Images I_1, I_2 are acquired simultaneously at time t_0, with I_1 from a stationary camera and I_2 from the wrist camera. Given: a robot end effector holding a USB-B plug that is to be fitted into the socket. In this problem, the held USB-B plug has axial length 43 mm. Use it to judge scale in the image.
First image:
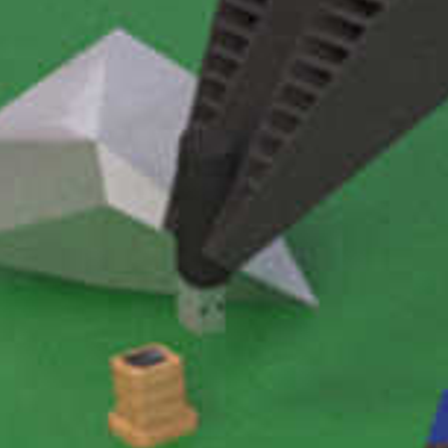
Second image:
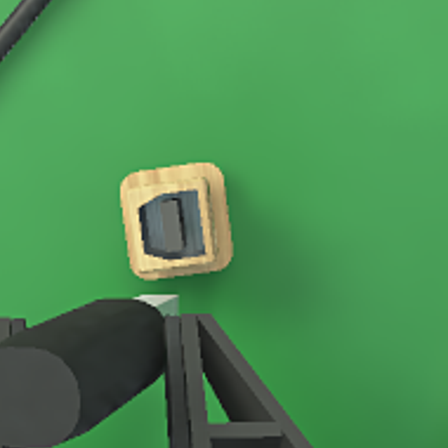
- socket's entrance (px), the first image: [146, 358]
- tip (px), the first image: [203, 322]
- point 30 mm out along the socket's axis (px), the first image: [131, 222]
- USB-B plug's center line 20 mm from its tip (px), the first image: [204, 240]
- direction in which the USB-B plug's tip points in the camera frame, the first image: [-0.11, 0.84, 0.53]
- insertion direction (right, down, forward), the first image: [0.01, 0.92, 0.40]
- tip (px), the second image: [150, 326]
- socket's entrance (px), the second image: [171, 226]
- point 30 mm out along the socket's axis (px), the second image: [155, 242]
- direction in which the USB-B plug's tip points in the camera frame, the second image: [0.32, -0.15, 0.93]
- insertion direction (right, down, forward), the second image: [0.13, -0.14, 0.98]
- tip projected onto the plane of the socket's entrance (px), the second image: [153, 320]
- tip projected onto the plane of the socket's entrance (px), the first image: [206, 347]
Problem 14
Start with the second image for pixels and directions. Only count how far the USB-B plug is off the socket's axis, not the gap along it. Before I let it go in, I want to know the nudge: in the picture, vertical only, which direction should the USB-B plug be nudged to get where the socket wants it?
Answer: Up
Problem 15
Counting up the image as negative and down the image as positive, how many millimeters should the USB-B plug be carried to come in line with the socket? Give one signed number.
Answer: -12.0 mm
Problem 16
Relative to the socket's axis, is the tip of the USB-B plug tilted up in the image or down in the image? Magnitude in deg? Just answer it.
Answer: 1° up
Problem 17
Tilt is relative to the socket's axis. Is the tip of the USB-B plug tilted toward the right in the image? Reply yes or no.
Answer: yes
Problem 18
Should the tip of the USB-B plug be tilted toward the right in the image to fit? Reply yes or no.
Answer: no
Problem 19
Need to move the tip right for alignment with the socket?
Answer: yes
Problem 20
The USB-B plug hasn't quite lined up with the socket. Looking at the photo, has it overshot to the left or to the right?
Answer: It has overshot to the left.
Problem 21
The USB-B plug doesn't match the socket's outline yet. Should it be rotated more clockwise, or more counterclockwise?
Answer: It should be rotated more counterclockwise.
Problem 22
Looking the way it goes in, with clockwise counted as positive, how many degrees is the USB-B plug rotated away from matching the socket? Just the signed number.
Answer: +7
